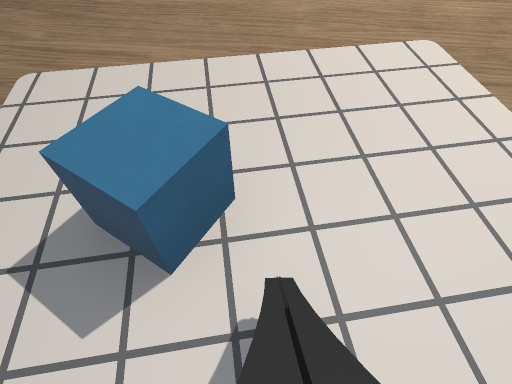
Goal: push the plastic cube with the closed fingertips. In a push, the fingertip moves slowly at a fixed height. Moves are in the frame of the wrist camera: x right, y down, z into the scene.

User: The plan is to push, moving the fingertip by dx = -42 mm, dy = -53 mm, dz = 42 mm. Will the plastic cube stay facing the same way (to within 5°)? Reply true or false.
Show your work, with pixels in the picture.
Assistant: The push goes from (278, 295) to (200, 179).
In the picture, it goes mostly up.
The center of mass is at (154, 179). Projected to the push's height, it's at (160, 194).
The push's line passes right of the center of mass.
Pushing up, right of the center of mass, turns it counterclockwise.
Answer: false

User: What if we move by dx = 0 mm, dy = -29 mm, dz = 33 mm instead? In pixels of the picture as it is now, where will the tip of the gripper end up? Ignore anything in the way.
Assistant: (274, 221)
